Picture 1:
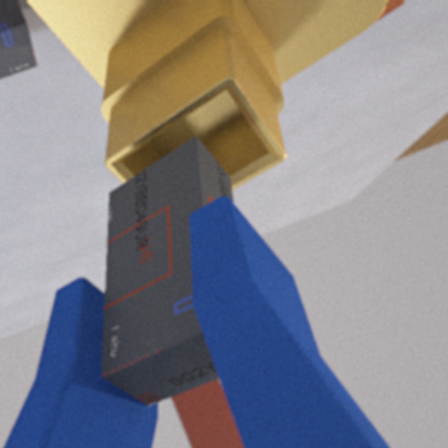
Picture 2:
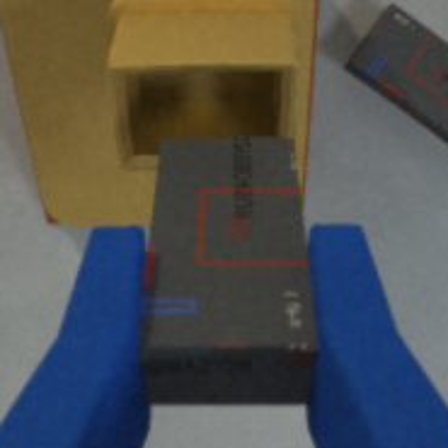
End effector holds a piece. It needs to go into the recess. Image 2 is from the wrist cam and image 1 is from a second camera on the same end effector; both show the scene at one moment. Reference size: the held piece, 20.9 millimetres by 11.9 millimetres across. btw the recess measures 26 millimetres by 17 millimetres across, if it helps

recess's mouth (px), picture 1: (194, 161)
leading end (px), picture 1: (168, 184)
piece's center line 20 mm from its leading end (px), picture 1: (172, 259)
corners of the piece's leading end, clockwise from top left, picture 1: (108, 191), (196, 135), (230, 177), (145, 226)
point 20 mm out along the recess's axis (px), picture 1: (197, 226)
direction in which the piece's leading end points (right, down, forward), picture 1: [-0.02, -0.81, 0.58]
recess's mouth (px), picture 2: (203, 119)
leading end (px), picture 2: (227, 166)
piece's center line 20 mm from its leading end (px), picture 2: (227, 247)
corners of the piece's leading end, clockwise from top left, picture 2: (161, 137), (293, 136), (289, 195), (166, 196)
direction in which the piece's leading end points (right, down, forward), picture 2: [0.02, -0.77, 0.64]
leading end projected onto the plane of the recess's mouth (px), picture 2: (227, 136)
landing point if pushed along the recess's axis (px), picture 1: (168, 158)
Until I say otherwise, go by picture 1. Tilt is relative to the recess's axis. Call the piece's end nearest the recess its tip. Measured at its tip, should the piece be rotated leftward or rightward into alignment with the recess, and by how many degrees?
Rightward, 2°
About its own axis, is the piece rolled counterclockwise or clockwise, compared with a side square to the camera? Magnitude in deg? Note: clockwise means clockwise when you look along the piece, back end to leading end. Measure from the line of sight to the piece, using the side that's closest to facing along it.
34° counterclockwise
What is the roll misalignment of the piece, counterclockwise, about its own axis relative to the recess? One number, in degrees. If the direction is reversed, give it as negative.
0
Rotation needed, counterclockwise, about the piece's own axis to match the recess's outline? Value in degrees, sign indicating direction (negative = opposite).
0
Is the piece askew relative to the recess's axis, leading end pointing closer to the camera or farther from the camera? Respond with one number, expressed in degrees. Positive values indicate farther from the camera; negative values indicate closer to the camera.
-2
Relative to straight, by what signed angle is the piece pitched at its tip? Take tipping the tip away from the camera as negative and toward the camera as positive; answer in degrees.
+2°
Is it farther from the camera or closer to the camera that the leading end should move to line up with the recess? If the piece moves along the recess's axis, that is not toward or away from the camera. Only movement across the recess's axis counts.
farther
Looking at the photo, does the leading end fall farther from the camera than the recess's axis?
no
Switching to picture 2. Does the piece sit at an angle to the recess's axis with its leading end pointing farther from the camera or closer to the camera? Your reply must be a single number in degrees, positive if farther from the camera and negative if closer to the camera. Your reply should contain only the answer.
2
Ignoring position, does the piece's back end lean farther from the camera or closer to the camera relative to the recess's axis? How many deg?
2° closer
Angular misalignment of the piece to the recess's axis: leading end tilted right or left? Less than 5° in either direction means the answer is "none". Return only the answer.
none
